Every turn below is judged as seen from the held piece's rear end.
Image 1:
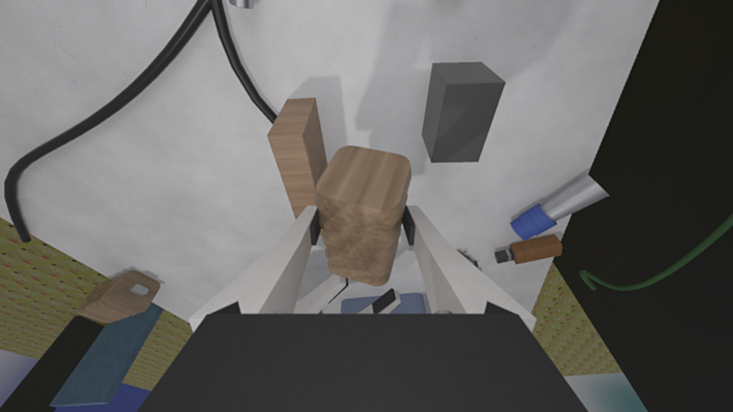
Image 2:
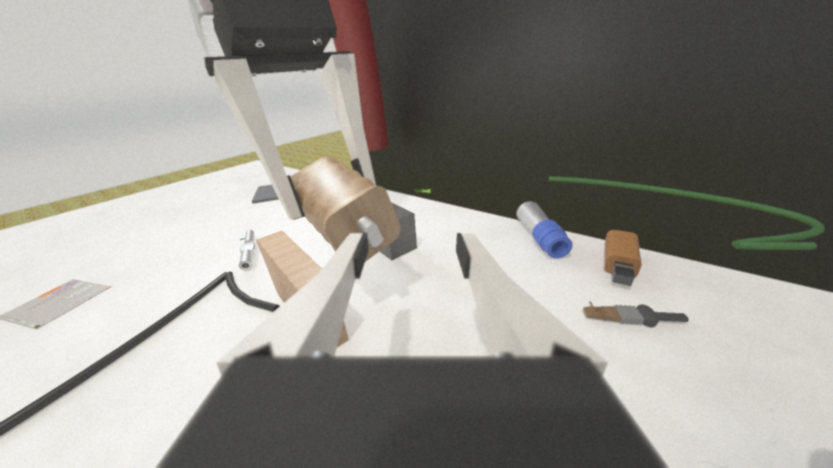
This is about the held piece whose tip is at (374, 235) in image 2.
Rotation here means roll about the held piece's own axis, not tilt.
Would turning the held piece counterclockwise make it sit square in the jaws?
Yes
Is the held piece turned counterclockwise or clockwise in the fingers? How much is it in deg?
Clockwise, 17.4 degrees
